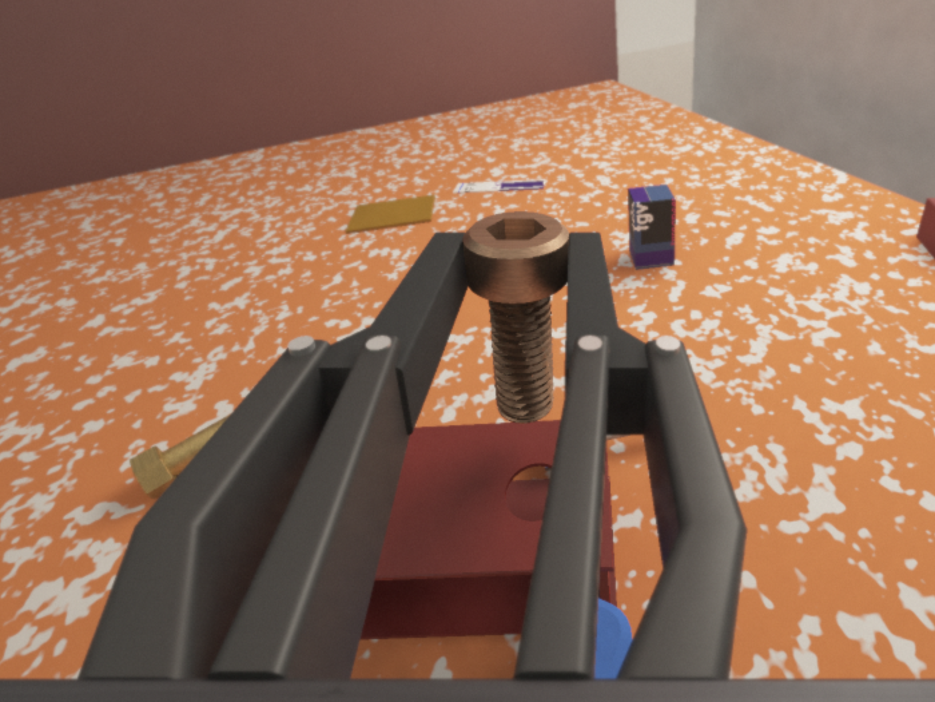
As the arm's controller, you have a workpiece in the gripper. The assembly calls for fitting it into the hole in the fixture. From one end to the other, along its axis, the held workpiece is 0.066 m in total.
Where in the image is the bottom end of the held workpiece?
(525, 404)
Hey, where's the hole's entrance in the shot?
(536, 490)
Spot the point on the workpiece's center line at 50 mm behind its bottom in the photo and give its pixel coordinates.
(518, 276)
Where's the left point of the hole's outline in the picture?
(505, 498)
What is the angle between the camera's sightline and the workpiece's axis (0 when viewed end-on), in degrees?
48°
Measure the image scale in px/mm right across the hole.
3.1
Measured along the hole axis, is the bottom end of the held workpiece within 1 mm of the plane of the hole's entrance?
No
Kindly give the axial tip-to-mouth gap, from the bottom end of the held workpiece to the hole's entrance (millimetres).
19.9 mm
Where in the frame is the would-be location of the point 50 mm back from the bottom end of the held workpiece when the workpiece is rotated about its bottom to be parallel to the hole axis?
(504, 285)
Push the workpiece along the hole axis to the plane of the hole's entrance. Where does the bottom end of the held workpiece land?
(532, 442)
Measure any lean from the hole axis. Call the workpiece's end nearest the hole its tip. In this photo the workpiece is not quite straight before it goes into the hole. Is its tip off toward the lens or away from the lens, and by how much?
Toward the lens, 4°
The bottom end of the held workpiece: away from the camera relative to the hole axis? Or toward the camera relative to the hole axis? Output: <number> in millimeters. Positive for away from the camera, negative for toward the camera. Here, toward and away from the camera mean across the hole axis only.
19.1
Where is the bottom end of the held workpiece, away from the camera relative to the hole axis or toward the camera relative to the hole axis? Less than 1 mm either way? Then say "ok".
Away
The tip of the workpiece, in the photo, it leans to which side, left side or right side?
left
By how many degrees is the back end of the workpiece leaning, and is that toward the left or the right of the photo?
5°, toward the right.
